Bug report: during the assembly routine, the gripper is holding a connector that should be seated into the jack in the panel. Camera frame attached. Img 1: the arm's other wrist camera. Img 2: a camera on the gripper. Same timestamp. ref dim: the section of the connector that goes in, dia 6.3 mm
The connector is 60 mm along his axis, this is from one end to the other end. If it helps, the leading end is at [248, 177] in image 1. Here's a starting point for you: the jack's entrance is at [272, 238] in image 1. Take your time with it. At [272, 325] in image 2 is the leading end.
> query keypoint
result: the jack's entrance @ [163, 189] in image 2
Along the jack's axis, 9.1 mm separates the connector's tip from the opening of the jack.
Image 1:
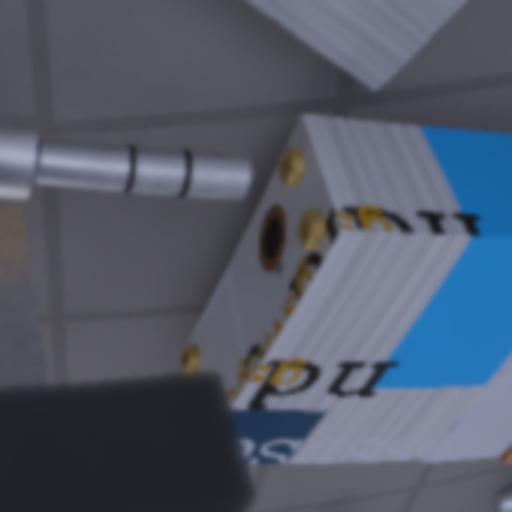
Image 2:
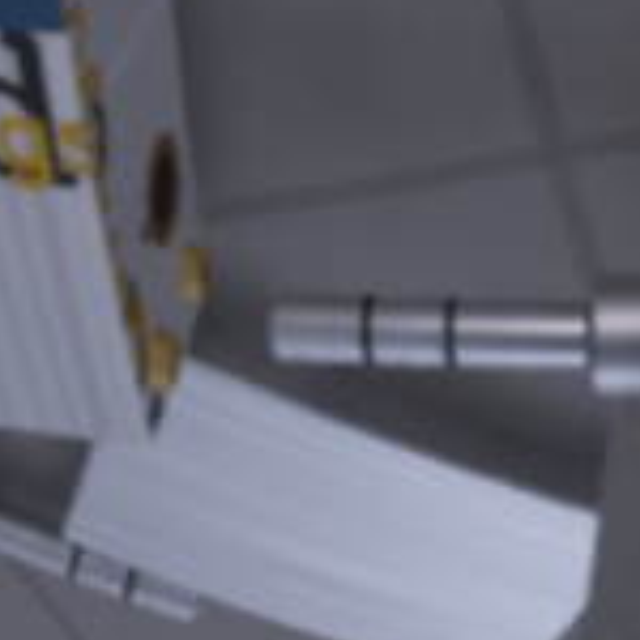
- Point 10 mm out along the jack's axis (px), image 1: [209, 232]
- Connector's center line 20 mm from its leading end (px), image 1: [105, 166]
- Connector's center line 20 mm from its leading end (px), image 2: [485, 333]
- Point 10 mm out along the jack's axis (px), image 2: [270, 198]
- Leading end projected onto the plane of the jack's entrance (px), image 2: [178, 317]
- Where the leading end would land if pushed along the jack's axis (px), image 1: [308, 183]
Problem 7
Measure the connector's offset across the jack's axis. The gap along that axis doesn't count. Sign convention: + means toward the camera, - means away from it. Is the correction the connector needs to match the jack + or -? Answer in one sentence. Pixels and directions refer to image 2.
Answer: The correction is +.
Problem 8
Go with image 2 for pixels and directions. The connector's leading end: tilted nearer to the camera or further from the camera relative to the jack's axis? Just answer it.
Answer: Further
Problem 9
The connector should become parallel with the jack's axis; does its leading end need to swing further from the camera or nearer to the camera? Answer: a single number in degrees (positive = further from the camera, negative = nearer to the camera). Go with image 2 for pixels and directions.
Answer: -2
